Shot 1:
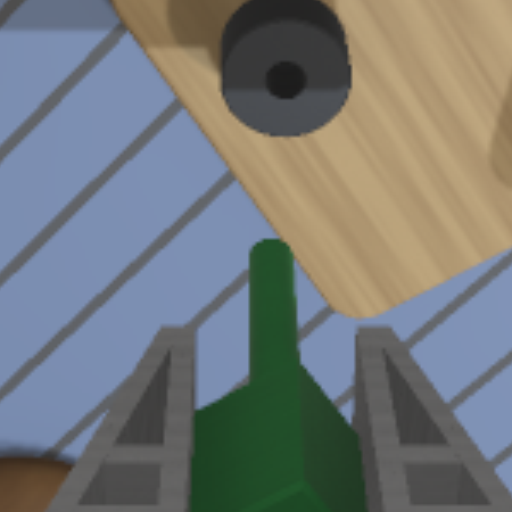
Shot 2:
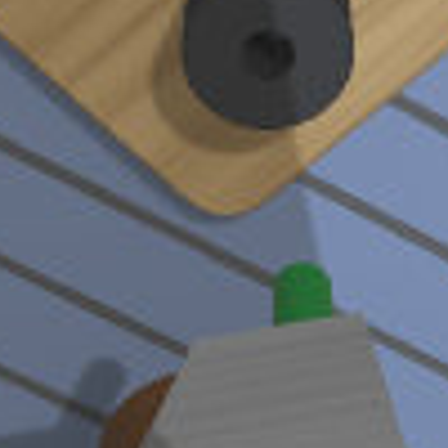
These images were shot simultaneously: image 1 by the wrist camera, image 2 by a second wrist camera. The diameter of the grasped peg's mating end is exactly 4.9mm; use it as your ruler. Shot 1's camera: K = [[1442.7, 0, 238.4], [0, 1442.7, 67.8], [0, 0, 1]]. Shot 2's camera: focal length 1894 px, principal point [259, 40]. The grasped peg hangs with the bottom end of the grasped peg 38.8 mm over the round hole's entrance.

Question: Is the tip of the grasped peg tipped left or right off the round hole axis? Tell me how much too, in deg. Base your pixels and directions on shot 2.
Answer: Can't tell exactly from this view: probably between 10° left and 18° right. A closer look or another angle would help.

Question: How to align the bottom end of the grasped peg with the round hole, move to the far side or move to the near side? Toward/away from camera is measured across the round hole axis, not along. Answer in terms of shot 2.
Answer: Near side

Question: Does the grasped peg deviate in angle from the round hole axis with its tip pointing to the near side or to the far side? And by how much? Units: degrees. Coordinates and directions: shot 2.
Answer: Hard to tell from this view: probably between 18° to the near side and 11° to the far side. A closer look or another angle would help.

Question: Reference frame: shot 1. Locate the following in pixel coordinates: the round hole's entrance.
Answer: [285, 80]

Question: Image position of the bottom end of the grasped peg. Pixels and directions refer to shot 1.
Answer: [270, 254]

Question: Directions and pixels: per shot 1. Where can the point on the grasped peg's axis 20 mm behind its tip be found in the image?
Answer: [275, 368]

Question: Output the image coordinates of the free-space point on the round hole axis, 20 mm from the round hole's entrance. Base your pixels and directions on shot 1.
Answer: [290, 153]

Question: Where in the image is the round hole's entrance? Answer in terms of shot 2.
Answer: [267, 55]

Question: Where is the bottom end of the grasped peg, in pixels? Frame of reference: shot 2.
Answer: [302, 284]

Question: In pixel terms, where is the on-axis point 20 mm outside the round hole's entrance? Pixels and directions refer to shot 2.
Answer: [268, 151]

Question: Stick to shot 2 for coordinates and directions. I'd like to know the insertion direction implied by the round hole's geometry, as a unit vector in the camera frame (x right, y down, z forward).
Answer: [0.00, -0.43, 0.90]

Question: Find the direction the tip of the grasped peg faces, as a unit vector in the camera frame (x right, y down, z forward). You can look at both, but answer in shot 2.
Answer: [0.00, -0.43, 0.90]

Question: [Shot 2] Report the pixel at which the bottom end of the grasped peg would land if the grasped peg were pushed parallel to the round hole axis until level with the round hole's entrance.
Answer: [294, 74]

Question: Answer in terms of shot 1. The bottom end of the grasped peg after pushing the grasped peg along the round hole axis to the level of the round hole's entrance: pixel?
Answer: [265, 95]
